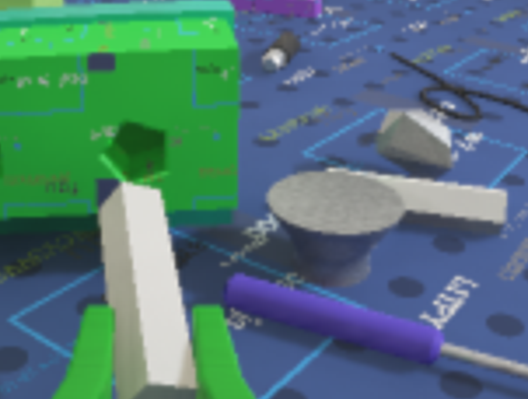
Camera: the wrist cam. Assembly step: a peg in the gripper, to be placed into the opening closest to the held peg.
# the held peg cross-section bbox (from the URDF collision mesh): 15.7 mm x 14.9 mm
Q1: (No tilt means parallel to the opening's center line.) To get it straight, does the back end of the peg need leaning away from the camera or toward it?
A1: Toward the camera
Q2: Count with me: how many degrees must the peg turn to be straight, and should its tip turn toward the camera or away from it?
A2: 10 degrees, away from the camera.
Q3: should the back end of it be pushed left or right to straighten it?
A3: left
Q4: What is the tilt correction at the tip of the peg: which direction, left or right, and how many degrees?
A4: Right, 5°
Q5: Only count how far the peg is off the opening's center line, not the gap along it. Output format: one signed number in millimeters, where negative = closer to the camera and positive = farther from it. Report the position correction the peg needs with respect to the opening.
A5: -3
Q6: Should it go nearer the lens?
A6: Yes
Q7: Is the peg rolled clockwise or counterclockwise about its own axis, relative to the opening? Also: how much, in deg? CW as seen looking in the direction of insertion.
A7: clockwise, 2 degrees
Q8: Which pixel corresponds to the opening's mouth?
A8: [137, 154]
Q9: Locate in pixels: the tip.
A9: [132, 207]
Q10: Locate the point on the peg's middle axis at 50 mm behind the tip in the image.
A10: [154, 358]
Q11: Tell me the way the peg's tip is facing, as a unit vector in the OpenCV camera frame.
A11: [-0.11, -0.61, 0.78]
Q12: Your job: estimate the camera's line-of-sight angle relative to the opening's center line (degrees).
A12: 23 degrees
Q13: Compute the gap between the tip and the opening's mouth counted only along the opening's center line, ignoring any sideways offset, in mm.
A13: 27 mm
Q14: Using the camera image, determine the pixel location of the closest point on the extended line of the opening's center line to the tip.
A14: [138, 197]
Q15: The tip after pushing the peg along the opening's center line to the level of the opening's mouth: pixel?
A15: [132, 163]
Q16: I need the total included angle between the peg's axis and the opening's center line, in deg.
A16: 11 degrees
